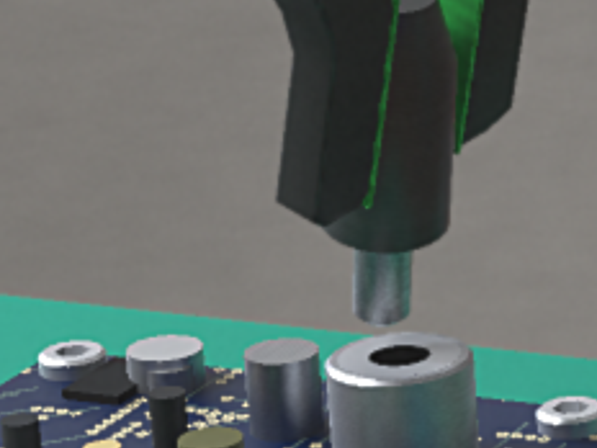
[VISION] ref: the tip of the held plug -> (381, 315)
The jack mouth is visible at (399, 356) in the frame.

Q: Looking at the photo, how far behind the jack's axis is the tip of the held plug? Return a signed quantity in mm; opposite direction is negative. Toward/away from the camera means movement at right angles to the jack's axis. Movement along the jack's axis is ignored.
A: +4.1
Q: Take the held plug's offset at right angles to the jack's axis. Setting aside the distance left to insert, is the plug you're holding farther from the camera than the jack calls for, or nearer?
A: Farther
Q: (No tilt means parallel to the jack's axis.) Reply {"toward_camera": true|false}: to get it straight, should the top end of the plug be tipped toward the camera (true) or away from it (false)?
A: {"toward_camera": false}
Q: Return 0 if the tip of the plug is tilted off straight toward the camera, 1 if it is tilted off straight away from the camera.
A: 1
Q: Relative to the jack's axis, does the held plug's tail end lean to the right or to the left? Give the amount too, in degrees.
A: 5 degrees right
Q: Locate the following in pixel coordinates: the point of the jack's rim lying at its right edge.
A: (430, 353)
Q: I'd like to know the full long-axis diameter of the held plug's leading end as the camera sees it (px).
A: 41
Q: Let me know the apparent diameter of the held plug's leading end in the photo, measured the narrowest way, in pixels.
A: 22
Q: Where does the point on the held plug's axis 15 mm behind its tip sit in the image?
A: (386, 182)
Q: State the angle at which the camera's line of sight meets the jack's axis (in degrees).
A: 70
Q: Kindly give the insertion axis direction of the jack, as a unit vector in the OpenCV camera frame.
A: [0.01, 0.95, 0.31]
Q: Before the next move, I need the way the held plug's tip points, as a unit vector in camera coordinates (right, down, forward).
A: [-0.13, 0.85, 0.51]
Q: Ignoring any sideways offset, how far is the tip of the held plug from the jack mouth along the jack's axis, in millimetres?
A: 2.7 mm
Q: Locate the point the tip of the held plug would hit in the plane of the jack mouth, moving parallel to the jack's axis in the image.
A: (383, 342)
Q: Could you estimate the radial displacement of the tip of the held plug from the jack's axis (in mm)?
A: 4.4
